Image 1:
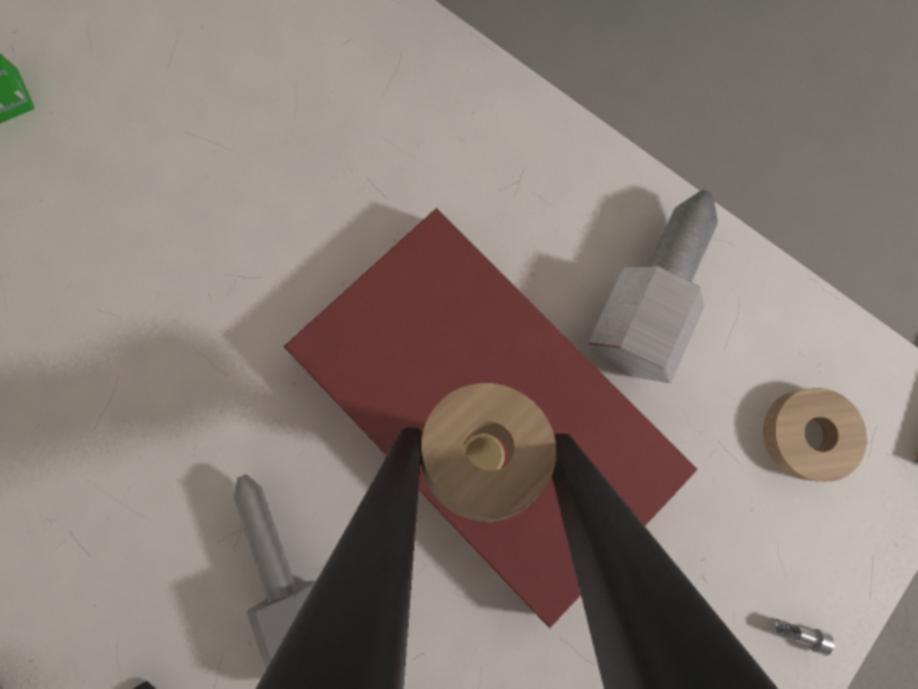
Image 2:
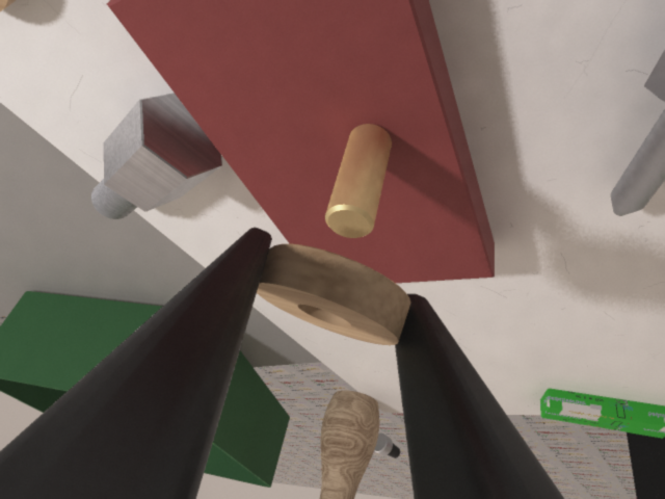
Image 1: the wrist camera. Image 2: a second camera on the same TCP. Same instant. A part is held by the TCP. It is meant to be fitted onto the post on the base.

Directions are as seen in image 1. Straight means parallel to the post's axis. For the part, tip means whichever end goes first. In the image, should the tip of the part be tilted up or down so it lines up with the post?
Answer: up
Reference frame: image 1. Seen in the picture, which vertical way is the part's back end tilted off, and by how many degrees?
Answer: Up, 17.7°
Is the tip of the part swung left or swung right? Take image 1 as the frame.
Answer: It's swung left.
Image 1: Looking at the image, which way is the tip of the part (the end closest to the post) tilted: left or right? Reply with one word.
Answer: left
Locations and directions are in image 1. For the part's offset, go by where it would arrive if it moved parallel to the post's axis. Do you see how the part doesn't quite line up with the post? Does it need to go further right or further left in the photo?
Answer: It needs to go further right.
